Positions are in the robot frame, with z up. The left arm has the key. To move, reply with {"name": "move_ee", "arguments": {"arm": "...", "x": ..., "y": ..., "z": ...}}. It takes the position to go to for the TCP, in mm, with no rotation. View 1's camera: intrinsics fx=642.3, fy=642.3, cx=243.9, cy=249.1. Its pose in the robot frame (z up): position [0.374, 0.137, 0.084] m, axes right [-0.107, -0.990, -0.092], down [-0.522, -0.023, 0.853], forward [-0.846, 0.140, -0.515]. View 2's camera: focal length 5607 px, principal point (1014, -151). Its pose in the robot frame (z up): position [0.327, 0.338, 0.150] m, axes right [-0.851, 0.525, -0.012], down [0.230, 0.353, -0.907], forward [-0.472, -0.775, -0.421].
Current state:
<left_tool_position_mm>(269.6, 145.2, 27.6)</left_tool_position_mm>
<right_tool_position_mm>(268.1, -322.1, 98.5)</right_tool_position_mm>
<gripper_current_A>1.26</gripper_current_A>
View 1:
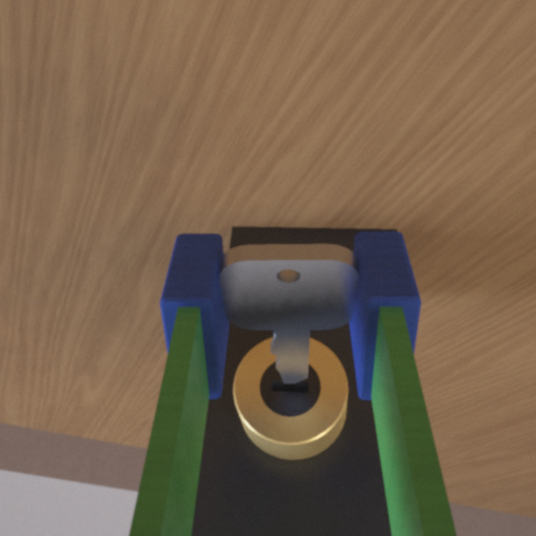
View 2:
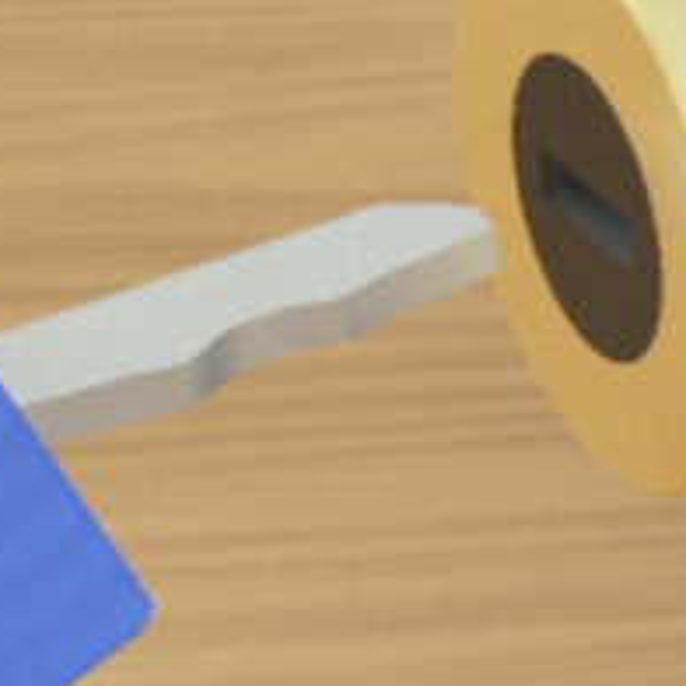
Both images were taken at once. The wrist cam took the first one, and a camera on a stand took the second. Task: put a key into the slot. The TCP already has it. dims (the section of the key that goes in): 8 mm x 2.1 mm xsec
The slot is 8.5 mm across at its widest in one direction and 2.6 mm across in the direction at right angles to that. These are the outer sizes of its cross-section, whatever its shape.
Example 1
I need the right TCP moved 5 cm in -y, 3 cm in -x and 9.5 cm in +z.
{"name": "move_ee", "arguments": {"arm": "right", "x": 238.1, "y": -372.1, "z": 193.5}}
